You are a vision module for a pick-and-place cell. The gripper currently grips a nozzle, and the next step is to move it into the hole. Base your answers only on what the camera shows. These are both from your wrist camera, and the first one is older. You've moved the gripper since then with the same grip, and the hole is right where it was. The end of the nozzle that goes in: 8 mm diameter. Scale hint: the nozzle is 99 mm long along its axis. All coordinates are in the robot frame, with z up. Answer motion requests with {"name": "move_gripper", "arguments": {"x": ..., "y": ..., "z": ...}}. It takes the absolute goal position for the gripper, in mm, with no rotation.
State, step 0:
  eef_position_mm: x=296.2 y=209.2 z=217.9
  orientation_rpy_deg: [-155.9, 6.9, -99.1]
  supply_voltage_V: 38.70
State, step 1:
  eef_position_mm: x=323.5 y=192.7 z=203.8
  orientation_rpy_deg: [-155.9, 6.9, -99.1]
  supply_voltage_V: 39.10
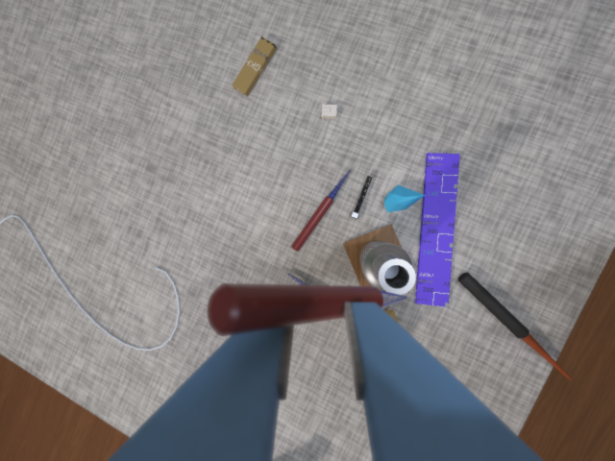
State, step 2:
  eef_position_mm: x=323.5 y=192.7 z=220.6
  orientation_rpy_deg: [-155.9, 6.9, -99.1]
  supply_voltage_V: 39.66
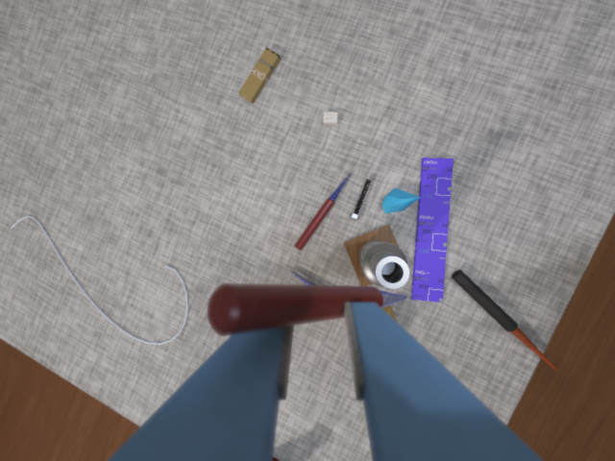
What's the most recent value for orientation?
[-155.9, 6.9, -99.1]
